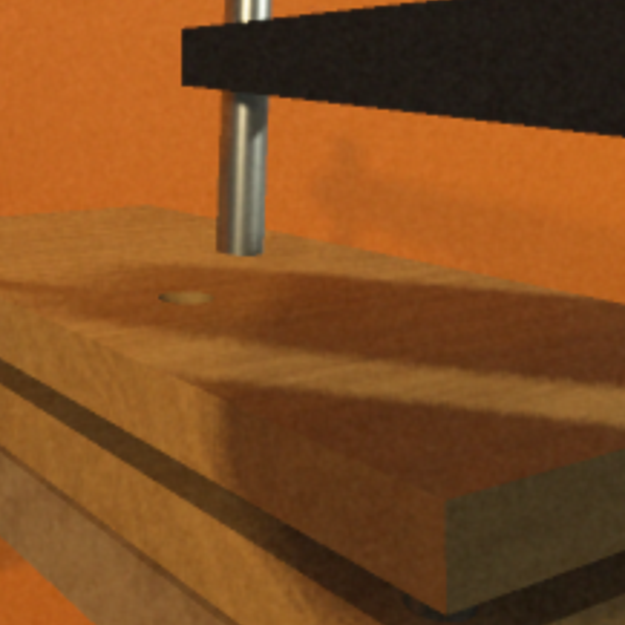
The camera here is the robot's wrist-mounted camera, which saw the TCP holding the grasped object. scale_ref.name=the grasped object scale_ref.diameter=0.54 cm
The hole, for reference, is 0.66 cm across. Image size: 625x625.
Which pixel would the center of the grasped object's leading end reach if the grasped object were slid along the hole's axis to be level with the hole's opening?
[239, 308]
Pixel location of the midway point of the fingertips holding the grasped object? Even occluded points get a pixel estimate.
[230, 57]
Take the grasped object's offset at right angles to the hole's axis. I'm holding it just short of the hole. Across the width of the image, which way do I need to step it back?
To the left.
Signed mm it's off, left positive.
-6.2 mm
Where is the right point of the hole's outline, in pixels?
[214, 298]
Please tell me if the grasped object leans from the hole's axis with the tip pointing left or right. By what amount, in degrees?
2° left
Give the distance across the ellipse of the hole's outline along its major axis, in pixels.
56
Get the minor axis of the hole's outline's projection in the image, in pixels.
12
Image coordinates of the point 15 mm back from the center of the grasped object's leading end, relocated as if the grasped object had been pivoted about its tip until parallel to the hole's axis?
[238, 119]
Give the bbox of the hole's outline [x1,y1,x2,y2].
[158, 291, 214, 303]
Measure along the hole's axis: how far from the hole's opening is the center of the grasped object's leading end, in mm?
6.4 mm
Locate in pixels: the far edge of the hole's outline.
[186, 291]
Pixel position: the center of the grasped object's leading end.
[239, 251]
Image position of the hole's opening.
[185, 297]
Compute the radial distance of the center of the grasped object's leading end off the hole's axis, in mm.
7.7
